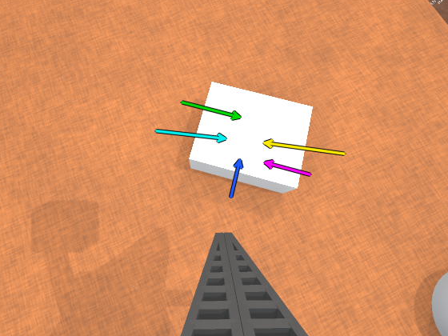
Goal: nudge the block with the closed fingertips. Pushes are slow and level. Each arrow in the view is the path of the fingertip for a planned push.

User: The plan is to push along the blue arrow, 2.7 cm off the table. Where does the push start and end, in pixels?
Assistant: From [230, 196] to [239, 160]

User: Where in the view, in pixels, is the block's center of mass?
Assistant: [248, 139]

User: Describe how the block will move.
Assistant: It slides along with almost no turn.
